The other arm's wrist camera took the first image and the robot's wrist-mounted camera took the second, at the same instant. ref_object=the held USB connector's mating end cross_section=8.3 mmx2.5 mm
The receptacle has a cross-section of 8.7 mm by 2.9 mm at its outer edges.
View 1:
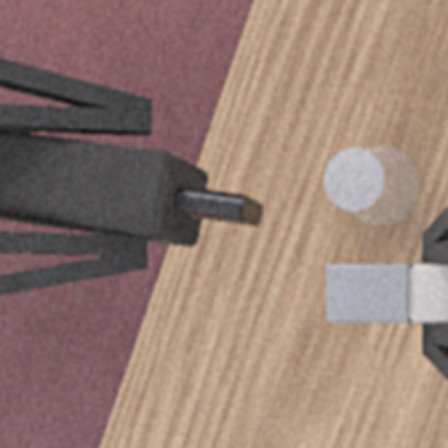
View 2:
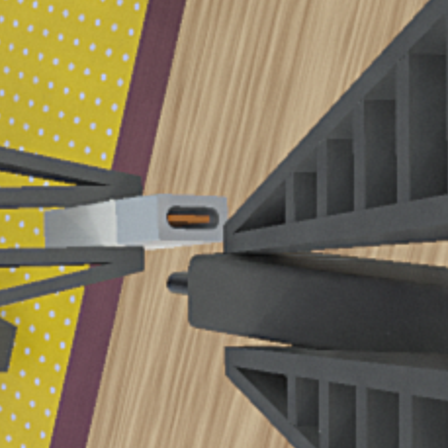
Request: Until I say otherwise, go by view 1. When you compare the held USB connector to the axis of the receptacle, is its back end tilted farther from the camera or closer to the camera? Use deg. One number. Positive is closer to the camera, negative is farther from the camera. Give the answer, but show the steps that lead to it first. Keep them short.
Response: Tip at (253, 211)
20 mm back along its center line: (63, 184)
If it were straight, that would be at (61, 213)
The difference has a component of 0.3 px closer to the camera
At about 3.7 px/mm, that's 0.3 / 3.7 = 0.1 mm
Its back end leans asin(0.1 / 20) = 0° that way
Final answer: 0

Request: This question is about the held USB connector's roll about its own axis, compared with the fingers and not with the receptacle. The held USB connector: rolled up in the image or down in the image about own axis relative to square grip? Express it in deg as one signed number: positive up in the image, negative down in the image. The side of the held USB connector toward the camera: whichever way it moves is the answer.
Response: 4

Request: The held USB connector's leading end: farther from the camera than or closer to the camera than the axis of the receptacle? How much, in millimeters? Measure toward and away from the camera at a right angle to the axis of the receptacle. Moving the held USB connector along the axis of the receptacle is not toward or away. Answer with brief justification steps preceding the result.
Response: View 1: tip at (253, 211), receptacle at (338, 293)
View 2: tip at (192, 280), receptacle at (193, 217)
Let g be the gap along the axis, d the offset away from view 1's camera, and s the offset downward in view 1
s ≈ -8.2 mm
In view 1 it looks 8.3 mm out along the axis: 0.98 g - 0.21 d - 0.01 s = 8.3
In view 2 it looks -1.0 mm out along the axis: 0.67 g + 0.74 d + 0.11 s = -1.0
Solving: g = 7.0 mm, d = -6.5 mm
Final answer: 6.5 mm closer

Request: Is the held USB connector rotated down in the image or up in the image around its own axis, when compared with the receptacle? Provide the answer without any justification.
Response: up
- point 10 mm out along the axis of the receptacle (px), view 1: (242, 293)
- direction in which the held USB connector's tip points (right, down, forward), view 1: [0.96, 0.14, -0.26]
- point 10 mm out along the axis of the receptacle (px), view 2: (250, 210)
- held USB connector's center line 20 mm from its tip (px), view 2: (316, 298)
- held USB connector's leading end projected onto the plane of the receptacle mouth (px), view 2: (153, 283)
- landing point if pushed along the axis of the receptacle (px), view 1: (323, 210)
